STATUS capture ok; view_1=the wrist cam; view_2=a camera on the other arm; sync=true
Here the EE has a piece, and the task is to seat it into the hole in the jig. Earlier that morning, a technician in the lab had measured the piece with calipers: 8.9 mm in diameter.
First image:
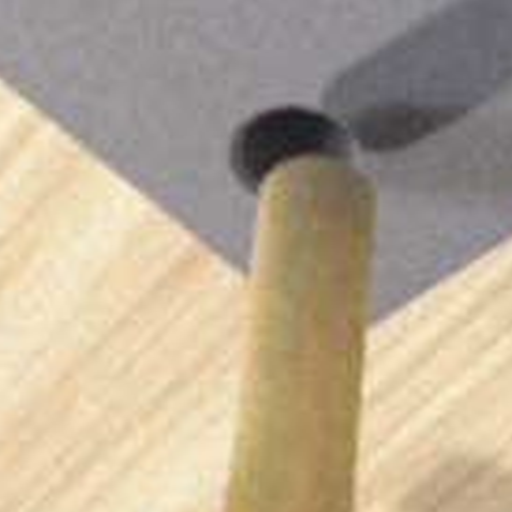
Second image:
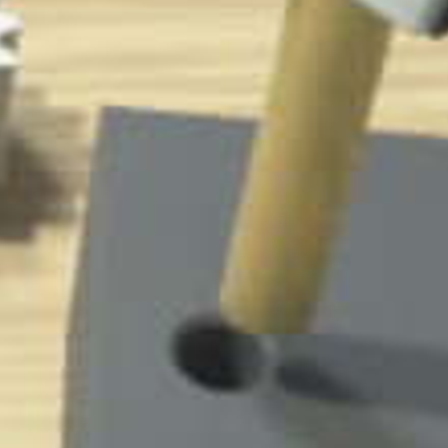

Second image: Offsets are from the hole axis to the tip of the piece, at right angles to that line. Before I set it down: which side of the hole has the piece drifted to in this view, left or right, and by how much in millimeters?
Right, 2.9 millimeters
